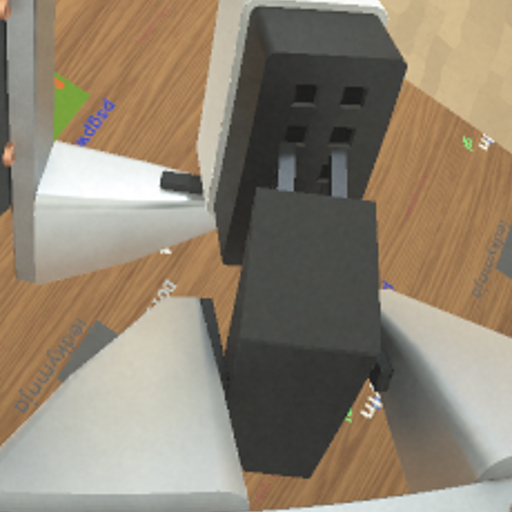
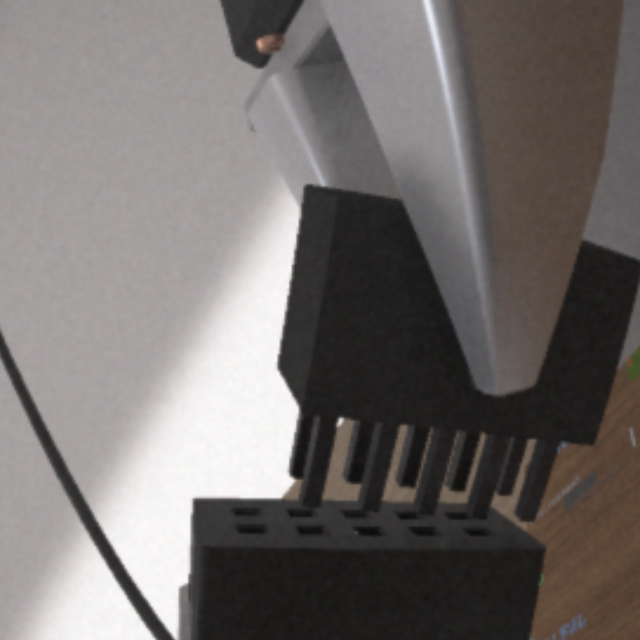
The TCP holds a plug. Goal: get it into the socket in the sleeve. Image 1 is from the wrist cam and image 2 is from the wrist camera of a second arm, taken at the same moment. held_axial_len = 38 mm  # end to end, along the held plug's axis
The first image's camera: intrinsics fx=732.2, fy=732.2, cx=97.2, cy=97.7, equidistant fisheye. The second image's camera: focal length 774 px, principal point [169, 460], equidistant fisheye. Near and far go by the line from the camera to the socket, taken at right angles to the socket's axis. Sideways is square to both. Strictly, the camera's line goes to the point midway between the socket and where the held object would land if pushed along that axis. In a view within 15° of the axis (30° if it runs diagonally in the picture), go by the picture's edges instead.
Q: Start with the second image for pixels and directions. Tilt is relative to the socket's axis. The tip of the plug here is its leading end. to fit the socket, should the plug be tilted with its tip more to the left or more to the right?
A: right

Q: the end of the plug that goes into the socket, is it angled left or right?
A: left

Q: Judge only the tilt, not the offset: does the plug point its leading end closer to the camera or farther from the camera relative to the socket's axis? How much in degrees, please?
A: farther, 10 degrees

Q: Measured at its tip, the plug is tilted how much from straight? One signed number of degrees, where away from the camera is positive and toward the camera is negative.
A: +10°

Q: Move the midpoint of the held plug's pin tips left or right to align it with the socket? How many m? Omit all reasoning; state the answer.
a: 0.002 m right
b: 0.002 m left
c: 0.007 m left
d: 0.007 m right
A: c

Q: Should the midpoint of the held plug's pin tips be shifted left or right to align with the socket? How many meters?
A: left, 0.007 m

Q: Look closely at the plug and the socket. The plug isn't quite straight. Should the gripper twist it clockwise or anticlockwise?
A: clockwise
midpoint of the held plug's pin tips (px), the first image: [296, 218]
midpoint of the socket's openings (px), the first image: [308, 173]
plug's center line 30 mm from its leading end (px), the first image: [286, 371]
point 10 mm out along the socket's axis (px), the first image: [321, 215]
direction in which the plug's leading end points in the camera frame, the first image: [0.22, -0.63, 0.74]
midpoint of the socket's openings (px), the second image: [363, 522]
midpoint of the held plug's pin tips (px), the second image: [413, 497]
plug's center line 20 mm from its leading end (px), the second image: [448, 358]
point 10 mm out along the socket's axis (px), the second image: [369, 451]
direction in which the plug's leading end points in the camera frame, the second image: [-0.11, 0.90, 0.41]
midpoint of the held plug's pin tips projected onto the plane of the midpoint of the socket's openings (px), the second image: [410, 526]
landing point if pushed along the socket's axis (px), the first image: [291, 201]

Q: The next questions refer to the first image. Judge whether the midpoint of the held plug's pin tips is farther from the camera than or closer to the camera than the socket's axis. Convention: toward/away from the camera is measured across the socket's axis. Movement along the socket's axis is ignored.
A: farther

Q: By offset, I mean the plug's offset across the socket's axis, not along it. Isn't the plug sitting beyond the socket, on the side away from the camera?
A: Yes
